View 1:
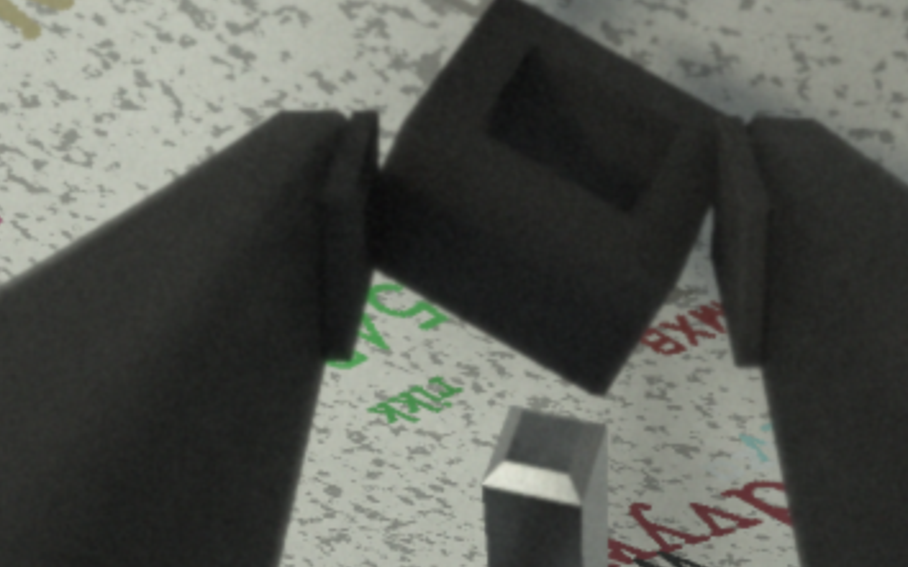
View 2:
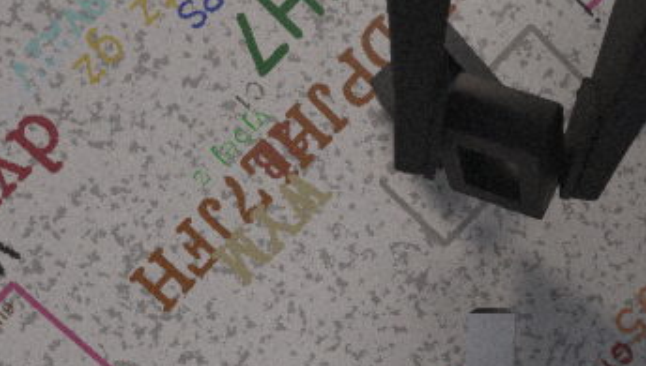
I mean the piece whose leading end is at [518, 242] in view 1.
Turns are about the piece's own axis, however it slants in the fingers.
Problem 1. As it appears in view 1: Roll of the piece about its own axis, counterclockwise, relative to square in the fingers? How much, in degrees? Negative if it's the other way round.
-19
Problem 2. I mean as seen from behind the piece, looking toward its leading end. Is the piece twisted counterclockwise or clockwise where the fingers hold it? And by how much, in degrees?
Clockwise, 19°
